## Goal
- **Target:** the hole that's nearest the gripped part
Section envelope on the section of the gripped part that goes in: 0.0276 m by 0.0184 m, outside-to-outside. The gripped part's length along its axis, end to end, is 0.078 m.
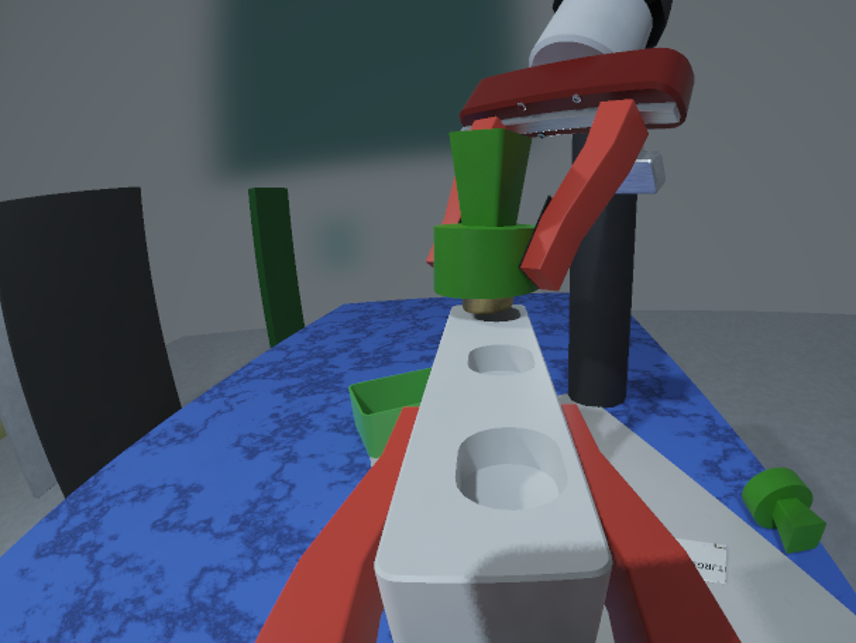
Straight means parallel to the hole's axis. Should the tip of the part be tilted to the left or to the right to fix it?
The tip should be tilted to the right.
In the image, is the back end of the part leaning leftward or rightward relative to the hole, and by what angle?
Rightward, 2°
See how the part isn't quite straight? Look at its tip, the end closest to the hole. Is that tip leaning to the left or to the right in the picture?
Left
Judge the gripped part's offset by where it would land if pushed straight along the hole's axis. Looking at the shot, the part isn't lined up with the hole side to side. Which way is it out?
Left
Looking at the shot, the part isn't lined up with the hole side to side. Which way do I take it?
Right
